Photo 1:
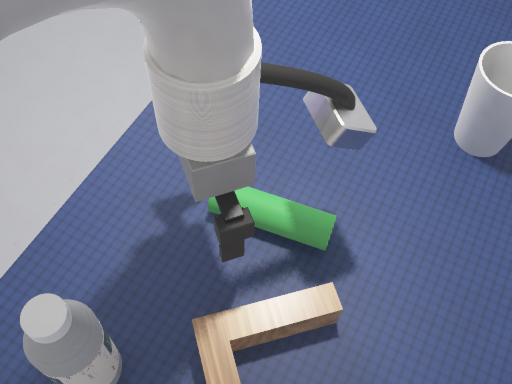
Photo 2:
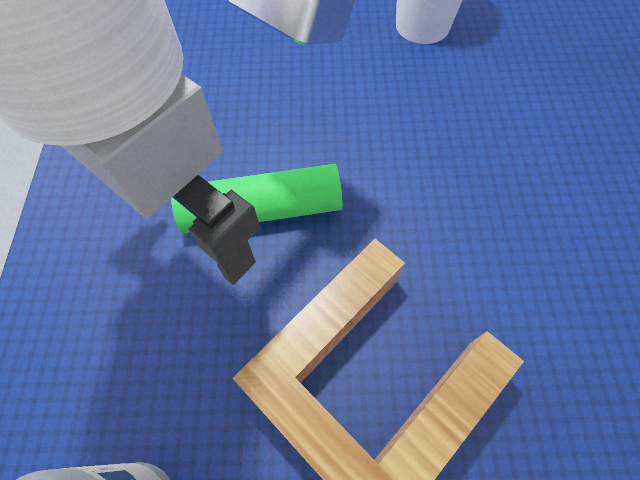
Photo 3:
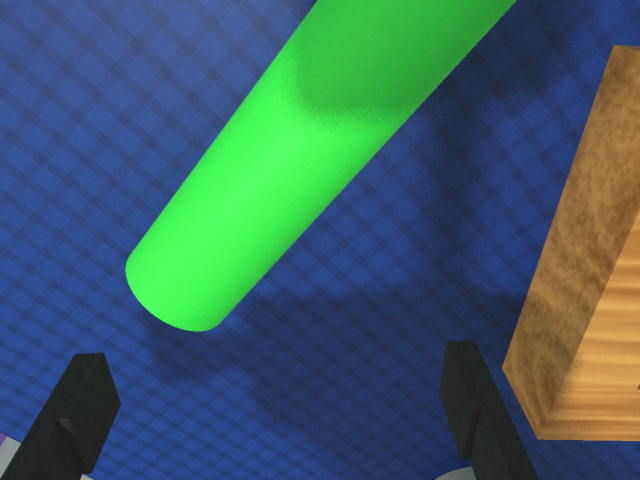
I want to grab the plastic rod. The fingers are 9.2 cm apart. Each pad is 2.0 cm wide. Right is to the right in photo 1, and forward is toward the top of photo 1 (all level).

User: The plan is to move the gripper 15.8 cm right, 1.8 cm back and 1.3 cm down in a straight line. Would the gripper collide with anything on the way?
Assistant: No
